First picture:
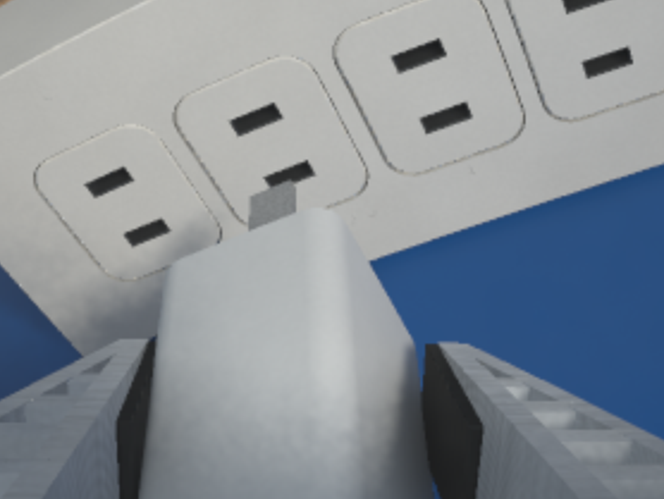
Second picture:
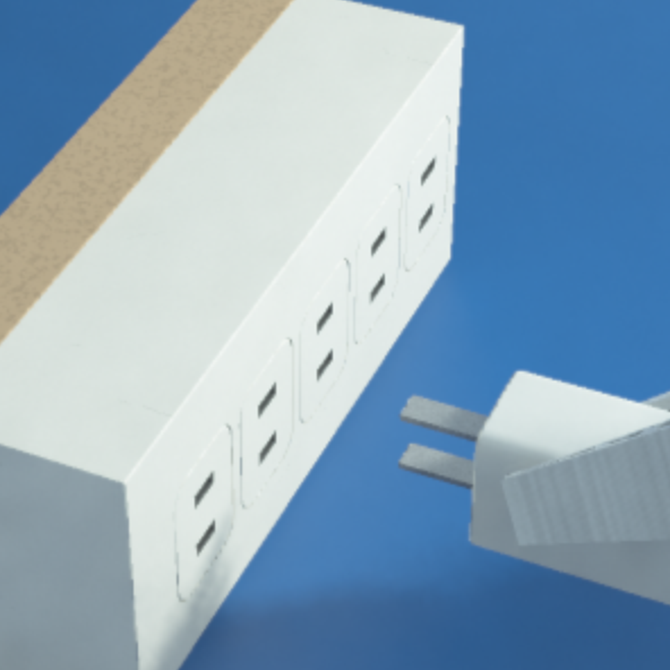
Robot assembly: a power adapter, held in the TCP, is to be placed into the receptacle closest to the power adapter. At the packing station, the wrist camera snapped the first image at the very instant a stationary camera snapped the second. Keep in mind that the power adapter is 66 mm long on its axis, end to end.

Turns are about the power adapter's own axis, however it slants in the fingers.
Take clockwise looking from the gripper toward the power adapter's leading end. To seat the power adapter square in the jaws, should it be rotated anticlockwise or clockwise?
clockwise
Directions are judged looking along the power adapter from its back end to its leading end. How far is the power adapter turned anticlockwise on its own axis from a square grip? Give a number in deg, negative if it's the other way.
28
